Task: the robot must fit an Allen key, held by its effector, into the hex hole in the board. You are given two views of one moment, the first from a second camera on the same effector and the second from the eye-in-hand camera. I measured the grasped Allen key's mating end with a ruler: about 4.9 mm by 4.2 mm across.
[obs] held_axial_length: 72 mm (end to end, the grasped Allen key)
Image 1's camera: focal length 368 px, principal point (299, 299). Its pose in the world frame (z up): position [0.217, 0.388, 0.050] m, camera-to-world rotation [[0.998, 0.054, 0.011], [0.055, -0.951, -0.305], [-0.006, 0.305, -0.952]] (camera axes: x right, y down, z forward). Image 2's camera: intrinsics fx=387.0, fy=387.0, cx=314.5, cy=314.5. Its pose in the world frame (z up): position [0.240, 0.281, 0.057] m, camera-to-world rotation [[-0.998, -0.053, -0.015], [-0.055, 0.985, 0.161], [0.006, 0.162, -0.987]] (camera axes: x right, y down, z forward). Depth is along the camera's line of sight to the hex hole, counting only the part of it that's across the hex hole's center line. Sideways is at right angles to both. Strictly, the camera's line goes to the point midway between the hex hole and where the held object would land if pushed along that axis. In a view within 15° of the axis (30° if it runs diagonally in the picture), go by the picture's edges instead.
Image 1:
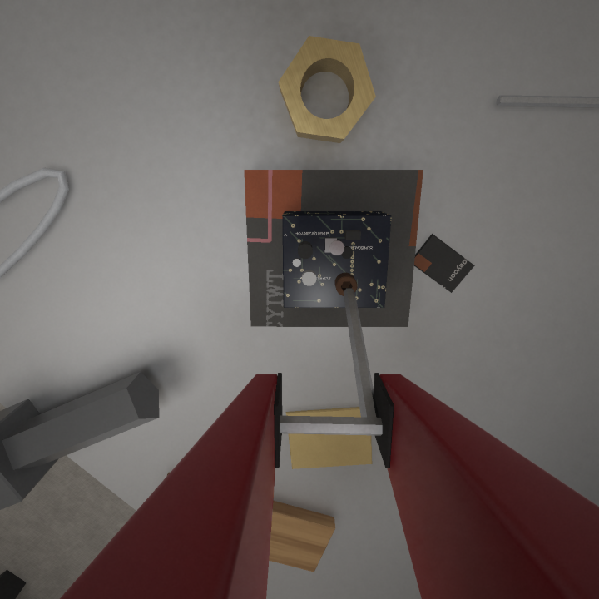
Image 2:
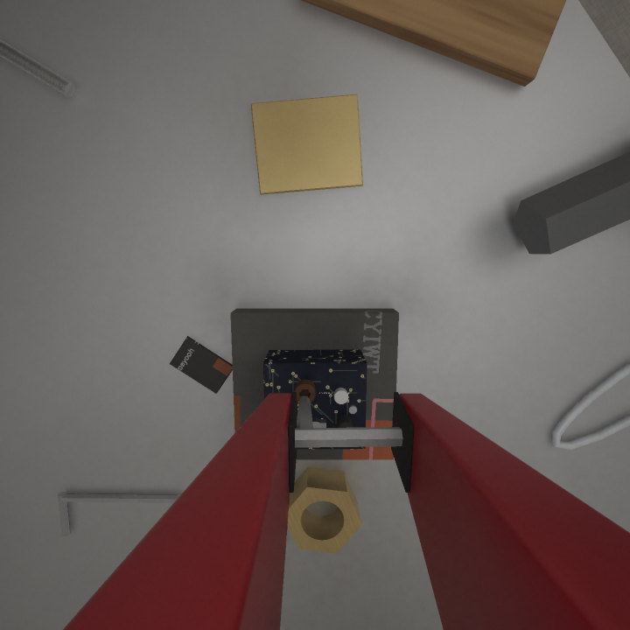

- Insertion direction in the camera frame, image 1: [0.01, -0.31, 0.95]
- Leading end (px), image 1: (348, 292)
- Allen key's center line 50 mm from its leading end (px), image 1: (362, 374)
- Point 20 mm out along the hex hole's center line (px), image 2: (303, 412)
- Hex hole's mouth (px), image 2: (304, 394)
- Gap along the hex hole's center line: 8.2 mm

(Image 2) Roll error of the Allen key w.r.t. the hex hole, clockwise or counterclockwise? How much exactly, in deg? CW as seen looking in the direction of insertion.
0 degrees

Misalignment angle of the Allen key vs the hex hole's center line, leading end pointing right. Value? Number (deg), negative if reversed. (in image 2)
0
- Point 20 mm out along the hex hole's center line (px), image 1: (352, 300)
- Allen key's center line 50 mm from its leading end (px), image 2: (304, 422)

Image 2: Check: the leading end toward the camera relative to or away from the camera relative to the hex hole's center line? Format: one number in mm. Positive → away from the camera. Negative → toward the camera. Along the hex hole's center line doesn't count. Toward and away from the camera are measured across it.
-0.1
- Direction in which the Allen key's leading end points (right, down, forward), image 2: [-0.03, 0.09, 1.00]
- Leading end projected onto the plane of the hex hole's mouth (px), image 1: (346, 286)
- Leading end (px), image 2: (304, 401)
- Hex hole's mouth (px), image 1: (346, 286)
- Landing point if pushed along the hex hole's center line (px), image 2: (304, 394)

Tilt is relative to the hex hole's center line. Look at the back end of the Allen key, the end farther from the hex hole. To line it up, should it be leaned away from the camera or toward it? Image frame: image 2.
Away
